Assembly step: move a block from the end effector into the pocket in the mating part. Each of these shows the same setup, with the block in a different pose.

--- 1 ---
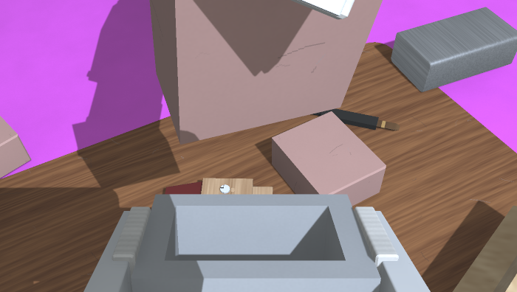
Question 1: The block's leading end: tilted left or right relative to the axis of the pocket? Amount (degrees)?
Left, 5°

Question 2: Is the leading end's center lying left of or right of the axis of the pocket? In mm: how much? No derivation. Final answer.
Left, 2 mm

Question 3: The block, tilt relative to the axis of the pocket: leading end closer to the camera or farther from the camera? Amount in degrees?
Farther, 32°
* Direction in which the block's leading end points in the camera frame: [-0.07, 0.51, 0.86]

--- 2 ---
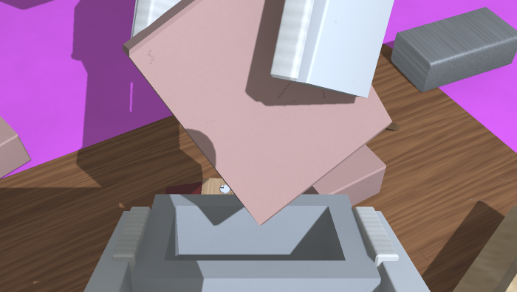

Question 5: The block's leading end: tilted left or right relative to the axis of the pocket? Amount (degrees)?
Right, 33°

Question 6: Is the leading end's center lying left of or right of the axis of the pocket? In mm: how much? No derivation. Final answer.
Right, 13 mm

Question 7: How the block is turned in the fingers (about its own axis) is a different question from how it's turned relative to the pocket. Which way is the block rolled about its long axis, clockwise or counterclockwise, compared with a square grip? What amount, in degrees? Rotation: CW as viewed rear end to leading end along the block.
Clockwise, 26°

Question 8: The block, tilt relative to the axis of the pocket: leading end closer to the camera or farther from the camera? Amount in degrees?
Farther, 5°
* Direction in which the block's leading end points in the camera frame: [0.55, 0.73, 0.39]

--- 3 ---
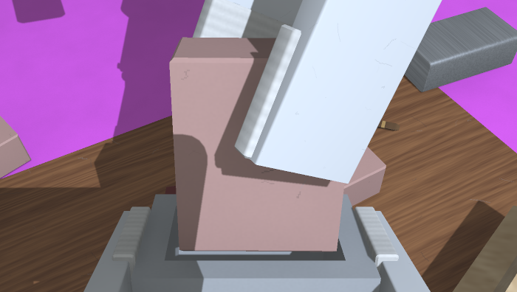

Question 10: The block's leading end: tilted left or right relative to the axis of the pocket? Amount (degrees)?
0°

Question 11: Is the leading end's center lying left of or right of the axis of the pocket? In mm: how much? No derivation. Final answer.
Right, 1 mm

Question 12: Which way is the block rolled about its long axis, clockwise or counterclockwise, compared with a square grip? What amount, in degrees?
Clockwise, 24°

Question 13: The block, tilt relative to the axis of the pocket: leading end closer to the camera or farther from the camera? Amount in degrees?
0°
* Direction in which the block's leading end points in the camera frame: [-0.01, 0.89, 0.45]

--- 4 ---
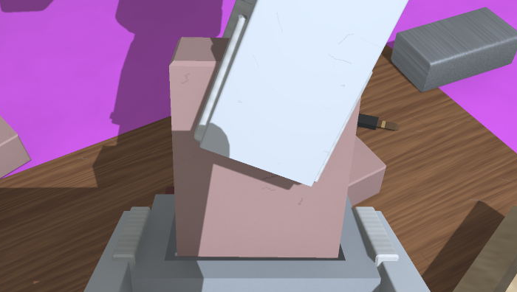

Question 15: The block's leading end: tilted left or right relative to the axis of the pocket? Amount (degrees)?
Left, 1°

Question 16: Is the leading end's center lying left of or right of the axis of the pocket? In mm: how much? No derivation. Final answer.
Right, 1 mm

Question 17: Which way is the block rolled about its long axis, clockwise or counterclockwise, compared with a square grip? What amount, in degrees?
0°

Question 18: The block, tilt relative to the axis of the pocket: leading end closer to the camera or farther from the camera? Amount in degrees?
Farther, 2°
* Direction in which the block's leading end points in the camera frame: [-0.02, 0.88, 0.48]

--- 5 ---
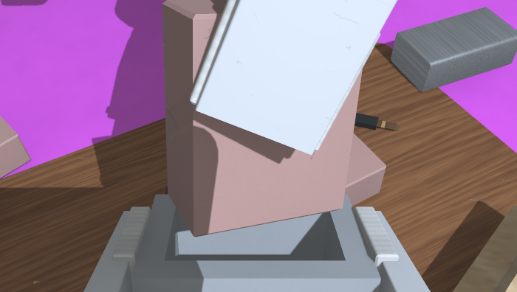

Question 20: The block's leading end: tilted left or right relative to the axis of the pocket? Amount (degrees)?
Left, 2°

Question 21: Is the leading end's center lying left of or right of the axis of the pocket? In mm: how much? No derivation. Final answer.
0 mm

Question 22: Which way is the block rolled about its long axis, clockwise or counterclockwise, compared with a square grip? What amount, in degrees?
Counterclockwise, 22°

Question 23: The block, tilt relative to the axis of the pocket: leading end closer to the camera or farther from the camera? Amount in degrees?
Closer, 1°
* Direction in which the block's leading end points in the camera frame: [-0.03, 0.90, 0.44]
